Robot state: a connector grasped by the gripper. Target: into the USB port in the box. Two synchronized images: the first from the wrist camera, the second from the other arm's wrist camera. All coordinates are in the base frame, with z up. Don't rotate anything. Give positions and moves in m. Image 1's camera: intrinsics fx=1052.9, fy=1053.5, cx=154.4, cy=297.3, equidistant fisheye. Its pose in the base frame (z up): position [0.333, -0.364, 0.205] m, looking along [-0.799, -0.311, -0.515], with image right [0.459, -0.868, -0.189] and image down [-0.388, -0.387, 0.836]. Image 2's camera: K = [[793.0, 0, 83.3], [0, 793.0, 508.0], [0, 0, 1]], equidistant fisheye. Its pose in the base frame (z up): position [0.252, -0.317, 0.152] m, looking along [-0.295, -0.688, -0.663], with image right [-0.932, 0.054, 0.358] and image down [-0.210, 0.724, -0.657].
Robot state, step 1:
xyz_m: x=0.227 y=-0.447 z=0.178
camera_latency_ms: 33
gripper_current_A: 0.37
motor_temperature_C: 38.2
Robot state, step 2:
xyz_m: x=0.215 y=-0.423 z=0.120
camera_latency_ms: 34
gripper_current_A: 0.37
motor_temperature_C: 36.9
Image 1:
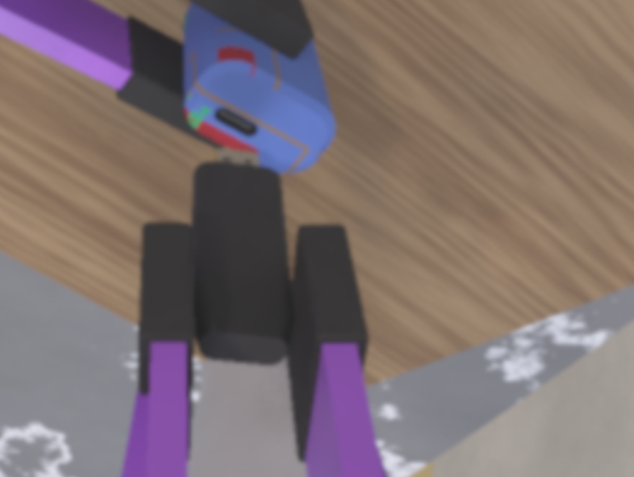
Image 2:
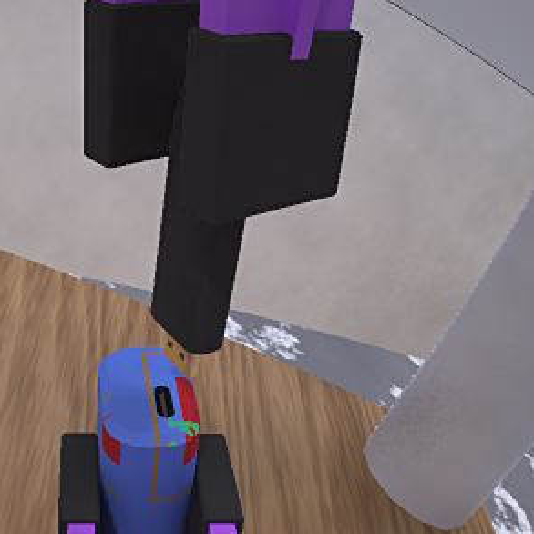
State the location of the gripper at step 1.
x=0.227 y=-0.447 z=0.178
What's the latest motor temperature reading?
36.9 C
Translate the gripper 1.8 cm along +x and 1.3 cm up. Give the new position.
x=0.233 y=-0.423 z=0.133
